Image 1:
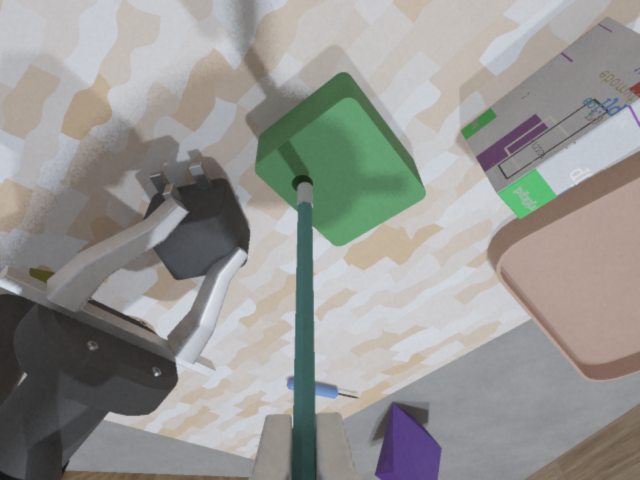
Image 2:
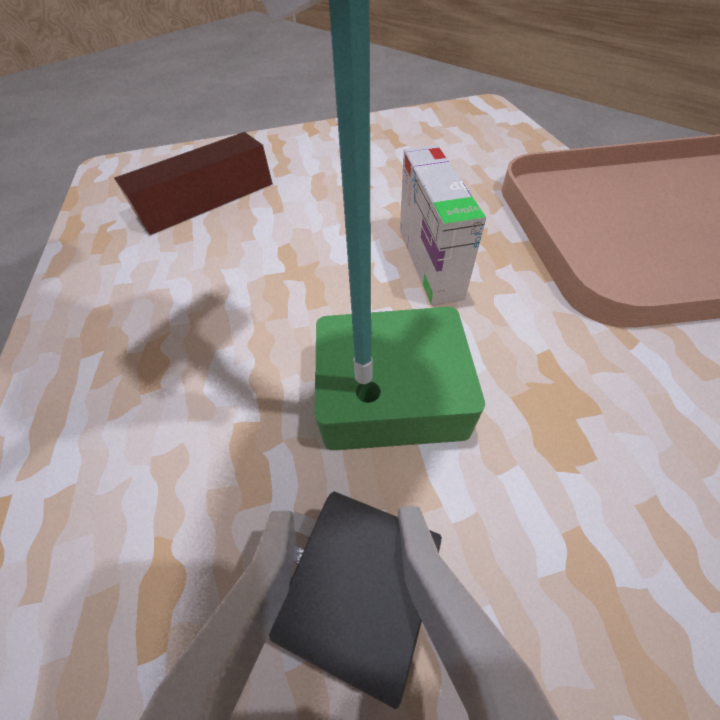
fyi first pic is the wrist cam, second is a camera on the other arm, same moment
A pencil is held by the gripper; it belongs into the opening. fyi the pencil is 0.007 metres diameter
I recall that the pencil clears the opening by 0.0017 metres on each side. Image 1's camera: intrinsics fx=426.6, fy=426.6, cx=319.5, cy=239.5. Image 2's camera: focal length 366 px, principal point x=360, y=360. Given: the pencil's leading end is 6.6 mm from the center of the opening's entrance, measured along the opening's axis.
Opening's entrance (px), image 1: x=302, y=183
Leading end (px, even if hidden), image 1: x=305, y=187
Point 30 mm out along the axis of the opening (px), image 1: x=303, y=224
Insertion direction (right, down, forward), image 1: [-0.04, -0.68, 0.73]
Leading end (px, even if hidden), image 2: x=363, y=377
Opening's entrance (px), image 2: x=368, y=391
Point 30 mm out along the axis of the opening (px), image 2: x=365, y=347
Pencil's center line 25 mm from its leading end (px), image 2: x=362, y=340
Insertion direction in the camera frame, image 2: [0.05, 0.58, 0.81]
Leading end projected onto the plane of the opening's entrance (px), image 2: x=364, y=386
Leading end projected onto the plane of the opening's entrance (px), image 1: x=304, y=178
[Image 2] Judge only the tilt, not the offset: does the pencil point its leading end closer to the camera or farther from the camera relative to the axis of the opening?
Farther
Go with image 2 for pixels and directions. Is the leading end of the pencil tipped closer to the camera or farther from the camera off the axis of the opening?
Farther
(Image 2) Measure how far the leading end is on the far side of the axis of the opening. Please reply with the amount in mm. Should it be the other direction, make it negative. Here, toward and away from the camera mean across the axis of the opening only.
2.7
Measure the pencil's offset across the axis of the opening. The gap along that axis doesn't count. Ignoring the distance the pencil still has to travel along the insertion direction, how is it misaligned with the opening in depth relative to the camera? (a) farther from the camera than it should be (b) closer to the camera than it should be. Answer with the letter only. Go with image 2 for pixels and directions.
a
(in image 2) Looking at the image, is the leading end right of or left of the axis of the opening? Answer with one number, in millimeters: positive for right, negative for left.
-1.5
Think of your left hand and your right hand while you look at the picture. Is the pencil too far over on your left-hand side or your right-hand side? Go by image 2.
It's too far over on the left-hand side.
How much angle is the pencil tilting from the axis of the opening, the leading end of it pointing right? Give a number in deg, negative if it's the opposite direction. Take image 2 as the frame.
-1.0
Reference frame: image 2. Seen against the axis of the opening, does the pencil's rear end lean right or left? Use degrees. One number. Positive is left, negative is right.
-1.0
